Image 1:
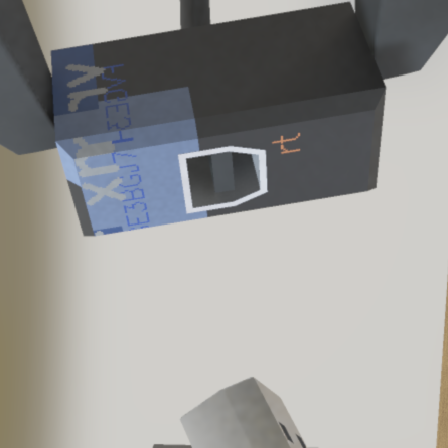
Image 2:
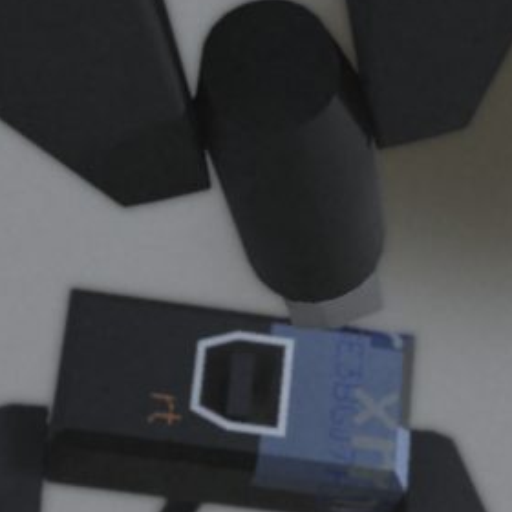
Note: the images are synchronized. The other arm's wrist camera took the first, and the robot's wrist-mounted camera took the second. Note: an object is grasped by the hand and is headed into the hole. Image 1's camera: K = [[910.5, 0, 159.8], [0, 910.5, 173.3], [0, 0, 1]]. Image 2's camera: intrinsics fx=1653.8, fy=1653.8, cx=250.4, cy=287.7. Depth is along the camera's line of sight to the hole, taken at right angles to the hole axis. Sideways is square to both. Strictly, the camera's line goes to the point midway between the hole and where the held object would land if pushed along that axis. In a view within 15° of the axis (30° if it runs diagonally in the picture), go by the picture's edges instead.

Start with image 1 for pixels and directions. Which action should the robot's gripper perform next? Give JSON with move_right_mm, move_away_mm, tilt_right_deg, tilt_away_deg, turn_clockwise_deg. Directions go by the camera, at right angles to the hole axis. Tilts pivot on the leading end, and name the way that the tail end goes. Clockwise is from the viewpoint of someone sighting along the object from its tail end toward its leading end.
{"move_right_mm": 3.6, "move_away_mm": 0.1, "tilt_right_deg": -14, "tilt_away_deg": 3, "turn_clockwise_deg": 25}
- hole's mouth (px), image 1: (224, 178)
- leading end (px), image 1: (233, 407)
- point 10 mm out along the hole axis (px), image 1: (240, 250)
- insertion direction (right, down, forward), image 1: [-0.11, -0.74, 0.67]
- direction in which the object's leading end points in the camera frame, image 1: [-0.34, -0.64, 0.69]
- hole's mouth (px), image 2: (242, 381)
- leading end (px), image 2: (324, 283)
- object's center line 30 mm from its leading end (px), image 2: (285, 127)
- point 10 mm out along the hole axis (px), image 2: (254, 347)
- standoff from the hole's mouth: 26.9 mm
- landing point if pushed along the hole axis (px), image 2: (279, 385)
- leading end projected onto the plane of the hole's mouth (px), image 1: (191, 184)

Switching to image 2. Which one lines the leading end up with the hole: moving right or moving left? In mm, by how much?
left, 3.4 mm

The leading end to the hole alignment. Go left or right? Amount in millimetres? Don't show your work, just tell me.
left, 3.4 mm
